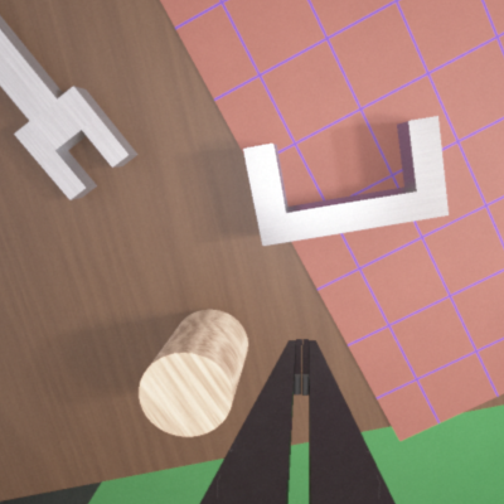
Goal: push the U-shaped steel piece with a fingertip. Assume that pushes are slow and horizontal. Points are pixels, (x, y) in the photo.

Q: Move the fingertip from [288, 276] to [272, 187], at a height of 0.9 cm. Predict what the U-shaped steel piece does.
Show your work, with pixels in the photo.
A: In the photo, it goes mostly up.
The center of mass is at [347, 193].
The push's line passes left of the center of mass.
Pushing up, left of the center of mass, turns it clockwise.
Answer: It slides, and turns clockwise by about 25° (seen from above).
